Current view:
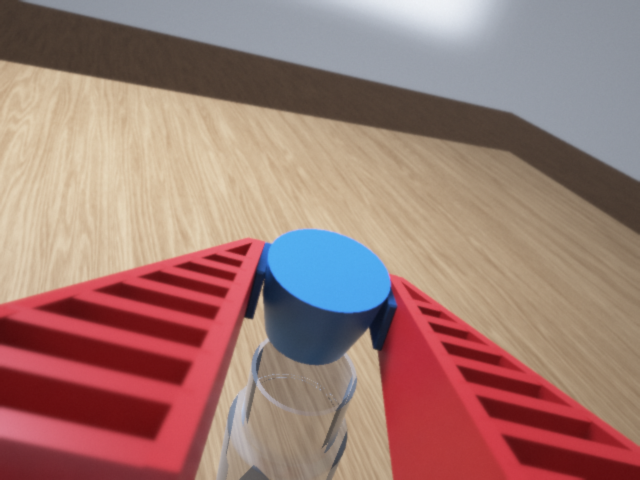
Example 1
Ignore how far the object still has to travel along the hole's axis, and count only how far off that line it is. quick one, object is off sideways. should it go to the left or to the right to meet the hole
to the right
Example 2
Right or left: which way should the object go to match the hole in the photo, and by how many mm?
Right, 2.4 mm
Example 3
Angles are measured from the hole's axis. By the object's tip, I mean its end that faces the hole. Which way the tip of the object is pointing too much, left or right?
It points too much to the left.
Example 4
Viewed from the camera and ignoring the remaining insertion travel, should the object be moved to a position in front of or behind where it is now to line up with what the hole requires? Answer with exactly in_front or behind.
behind
